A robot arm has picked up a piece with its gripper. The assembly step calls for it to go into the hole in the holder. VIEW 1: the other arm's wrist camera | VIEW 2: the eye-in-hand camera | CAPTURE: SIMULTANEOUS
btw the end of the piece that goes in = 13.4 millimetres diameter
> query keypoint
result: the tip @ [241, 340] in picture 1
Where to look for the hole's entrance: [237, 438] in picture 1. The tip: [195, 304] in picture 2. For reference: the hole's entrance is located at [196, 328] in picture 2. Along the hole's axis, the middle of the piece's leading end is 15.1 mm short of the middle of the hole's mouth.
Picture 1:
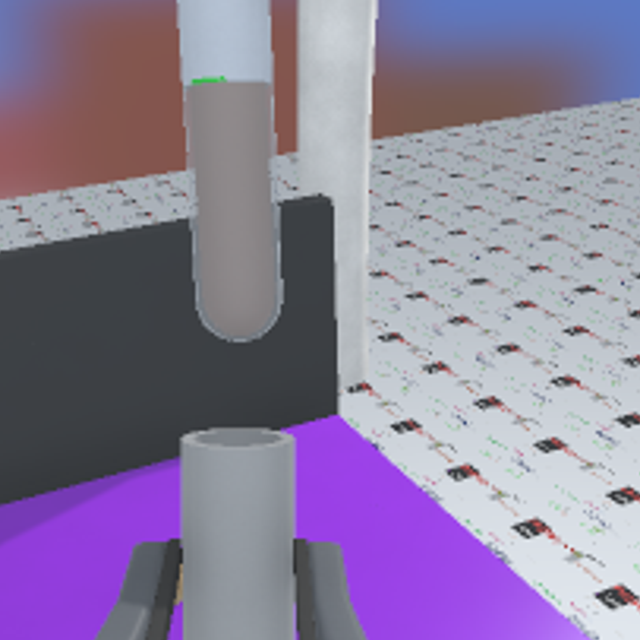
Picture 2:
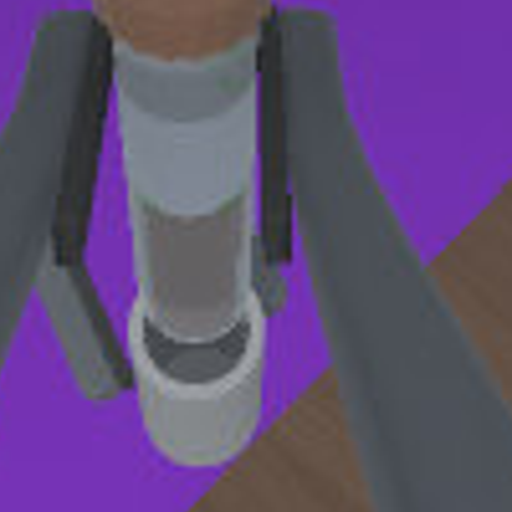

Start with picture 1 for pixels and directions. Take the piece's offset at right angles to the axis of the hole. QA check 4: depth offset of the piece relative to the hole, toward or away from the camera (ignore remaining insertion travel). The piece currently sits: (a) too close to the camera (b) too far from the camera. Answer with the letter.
b
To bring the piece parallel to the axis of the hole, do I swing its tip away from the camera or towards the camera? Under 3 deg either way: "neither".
Towards
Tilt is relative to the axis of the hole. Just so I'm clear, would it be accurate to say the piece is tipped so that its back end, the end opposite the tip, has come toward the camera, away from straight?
Yes
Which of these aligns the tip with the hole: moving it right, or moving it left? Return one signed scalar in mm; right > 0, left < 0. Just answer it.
-1
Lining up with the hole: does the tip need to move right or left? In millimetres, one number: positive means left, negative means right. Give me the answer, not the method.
1
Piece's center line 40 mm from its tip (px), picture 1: [227, 71]
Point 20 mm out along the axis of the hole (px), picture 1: [237, 309]
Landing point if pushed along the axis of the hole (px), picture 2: [197, 340]
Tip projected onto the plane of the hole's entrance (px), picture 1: [241, 436]
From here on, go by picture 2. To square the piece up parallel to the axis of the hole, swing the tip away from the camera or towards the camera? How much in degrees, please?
Away, 6 deg
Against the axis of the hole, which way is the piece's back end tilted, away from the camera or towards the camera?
Away
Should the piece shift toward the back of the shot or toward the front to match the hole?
Toward the back
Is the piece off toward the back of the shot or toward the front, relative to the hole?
Toward the front
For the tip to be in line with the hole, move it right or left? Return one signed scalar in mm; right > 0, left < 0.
0
